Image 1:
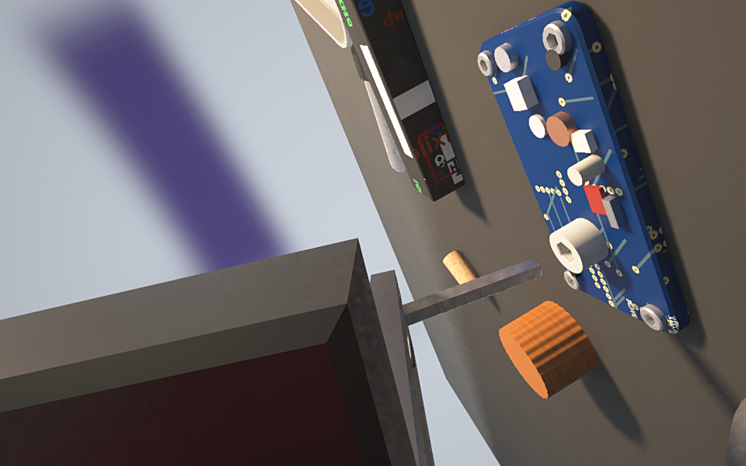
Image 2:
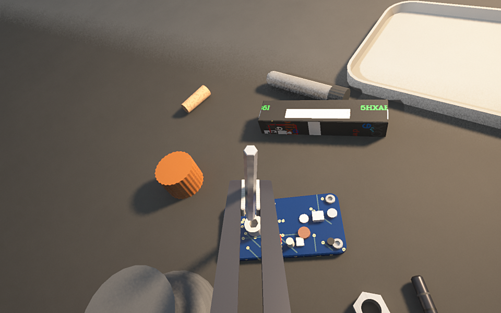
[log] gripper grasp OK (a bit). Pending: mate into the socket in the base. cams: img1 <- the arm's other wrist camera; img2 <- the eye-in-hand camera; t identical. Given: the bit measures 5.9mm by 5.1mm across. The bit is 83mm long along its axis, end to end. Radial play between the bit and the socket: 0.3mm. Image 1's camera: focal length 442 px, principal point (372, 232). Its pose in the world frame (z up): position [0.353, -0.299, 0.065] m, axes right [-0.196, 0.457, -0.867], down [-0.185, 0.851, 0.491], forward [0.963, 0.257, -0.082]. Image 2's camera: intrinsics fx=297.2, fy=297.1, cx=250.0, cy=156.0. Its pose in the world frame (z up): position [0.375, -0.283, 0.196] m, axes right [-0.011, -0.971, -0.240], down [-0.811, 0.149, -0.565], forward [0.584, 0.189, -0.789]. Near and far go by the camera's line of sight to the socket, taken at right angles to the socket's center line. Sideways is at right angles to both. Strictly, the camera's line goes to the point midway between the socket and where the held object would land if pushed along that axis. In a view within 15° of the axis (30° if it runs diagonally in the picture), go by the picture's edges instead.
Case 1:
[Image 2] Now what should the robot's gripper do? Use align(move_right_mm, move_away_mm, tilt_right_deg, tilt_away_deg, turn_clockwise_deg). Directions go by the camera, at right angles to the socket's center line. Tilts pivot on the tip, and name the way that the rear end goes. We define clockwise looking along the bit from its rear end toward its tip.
align(-0.5, -0.4, -10, 11, 0)
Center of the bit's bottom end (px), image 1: (535, 268)
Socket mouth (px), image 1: (565, 253)
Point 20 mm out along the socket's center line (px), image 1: (502, 290)
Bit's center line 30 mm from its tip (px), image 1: (434, 304)
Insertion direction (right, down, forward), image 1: [0.87, -0.49, 0.08]
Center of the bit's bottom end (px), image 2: (250, 217)
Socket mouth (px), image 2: (253, 223)
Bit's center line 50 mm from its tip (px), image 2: (250, 184)
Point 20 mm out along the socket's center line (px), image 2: (245, 210)
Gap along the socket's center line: 9.0 mm
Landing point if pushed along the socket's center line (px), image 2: (253, 222)
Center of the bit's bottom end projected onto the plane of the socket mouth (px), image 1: (563, 251)
